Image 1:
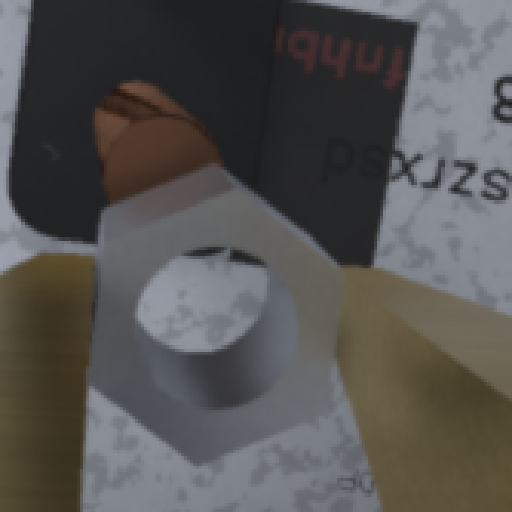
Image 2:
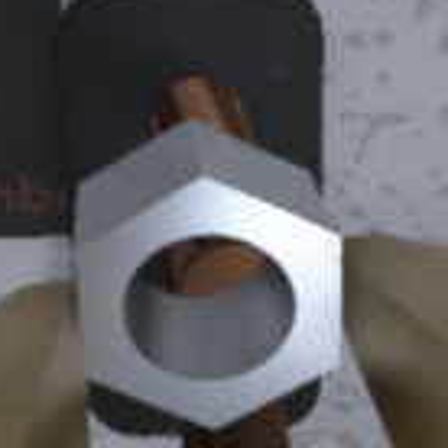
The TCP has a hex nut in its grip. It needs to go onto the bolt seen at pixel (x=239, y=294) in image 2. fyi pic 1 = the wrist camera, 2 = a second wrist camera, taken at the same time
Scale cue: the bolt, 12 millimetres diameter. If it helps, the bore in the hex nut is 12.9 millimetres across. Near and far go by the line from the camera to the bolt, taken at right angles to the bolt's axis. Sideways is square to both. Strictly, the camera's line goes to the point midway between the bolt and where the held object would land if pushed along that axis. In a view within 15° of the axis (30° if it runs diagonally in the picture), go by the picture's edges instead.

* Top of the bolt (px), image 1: (163, 174)
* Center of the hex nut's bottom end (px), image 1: (197, 282)
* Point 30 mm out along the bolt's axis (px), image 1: (220, 278)
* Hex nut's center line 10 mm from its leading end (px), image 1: (215, 327)
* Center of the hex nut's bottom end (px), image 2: (194, 234)
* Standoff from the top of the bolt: 3 mm
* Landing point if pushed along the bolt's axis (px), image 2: (191, 215)
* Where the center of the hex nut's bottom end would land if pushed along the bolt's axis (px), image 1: (192, 271)

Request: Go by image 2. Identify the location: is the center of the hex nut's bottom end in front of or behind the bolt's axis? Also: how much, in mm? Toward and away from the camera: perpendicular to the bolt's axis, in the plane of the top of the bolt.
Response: In front, 9 mm

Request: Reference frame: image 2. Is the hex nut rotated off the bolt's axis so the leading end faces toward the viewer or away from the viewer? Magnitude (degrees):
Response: Away, 1.1°

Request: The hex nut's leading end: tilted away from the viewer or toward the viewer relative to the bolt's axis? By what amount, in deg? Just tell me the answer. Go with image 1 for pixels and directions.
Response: Toward, 0.8°
